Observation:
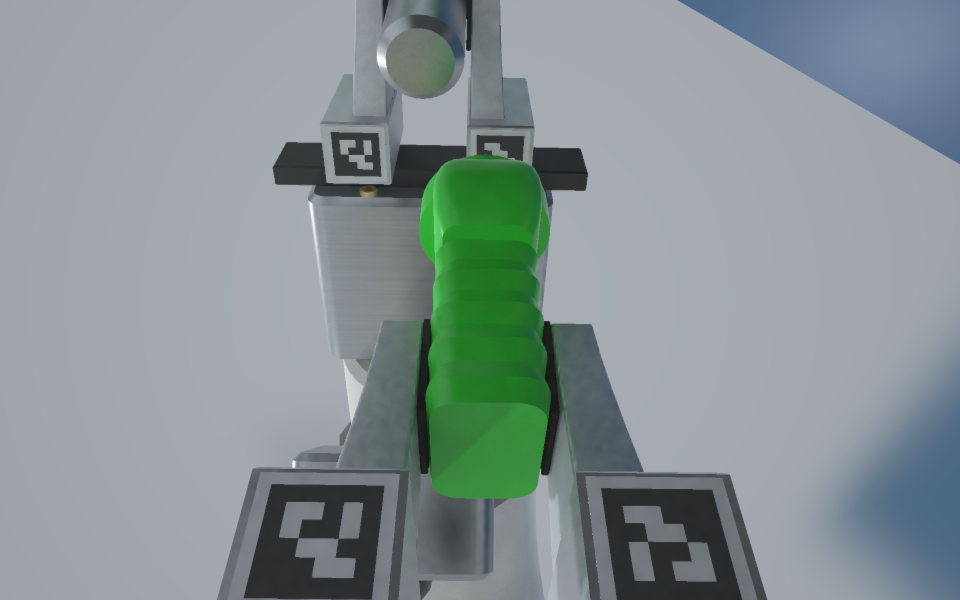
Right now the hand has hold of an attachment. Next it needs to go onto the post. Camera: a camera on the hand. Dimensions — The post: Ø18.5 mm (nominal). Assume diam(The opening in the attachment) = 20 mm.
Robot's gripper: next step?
Shift the attachment 15 mm to the left and 19 mm toward the viewer. Then guide it straight on.

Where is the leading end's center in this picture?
(484, 208)

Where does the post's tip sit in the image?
(420, 62)

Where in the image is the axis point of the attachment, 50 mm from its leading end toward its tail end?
(486, 405)

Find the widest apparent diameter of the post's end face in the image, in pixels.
70 px

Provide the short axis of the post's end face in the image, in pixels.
65 px

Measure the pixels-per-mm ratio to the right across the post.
4.8

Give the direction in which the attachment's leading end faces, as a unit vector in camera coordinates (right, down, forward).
[0.00, -0.70, 0.72]

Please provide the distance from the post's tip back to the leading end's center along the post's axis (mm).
24 mm

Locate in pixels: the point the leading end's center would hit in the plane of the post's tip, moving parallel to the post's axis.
(483, 144)
